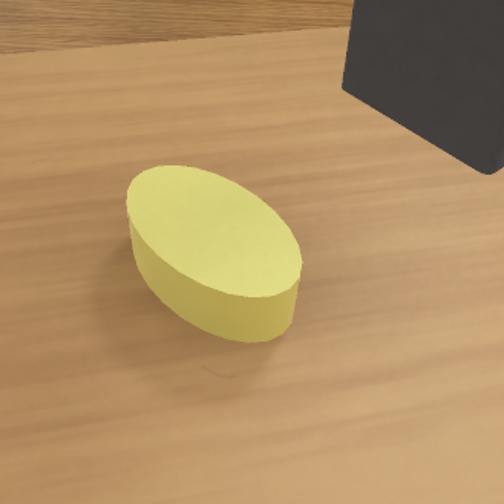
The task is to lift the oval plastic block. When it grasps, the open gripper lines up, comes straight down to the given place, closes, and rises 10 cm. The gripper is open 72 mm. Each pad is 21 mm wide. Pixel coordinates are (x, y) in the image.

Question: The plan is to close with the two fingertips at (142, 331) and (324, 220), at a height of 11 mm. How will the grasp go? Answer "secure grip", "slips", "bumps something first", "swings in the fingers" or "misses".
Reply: secure grip
